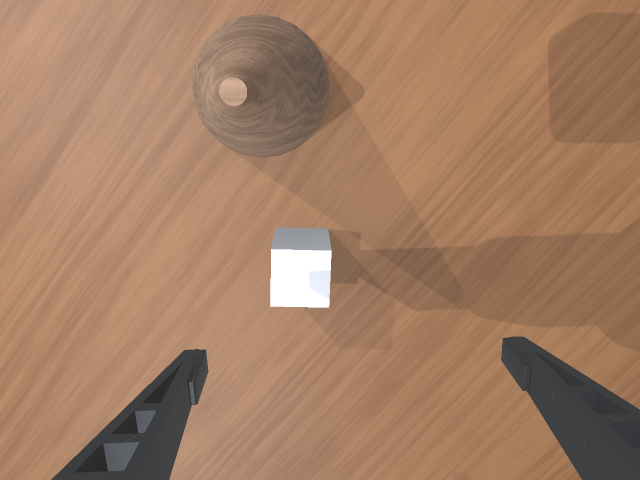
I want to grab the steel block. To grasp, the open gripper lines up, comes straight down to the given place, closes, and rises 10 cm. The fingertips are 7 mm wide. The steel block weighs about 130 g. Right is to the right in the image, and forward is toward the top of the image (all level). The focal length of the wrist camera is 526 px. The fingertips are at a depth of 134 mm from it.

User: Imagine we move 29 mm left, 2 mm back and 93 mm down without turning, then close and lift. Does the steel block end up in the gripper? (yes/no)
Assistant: yes

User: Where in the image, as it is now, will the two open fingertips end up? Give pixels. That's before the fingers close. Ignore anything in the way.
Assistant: [177, 254] and [354, 247]

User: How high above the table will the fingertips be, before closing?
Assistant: 9 mm

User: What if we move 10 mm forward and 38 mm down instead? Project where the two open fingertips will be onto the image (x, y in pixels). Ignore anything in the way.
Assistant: [226, 271] and [462, 262]

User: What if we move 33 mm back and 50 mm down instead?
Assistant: [237, 373] and [443, 364]
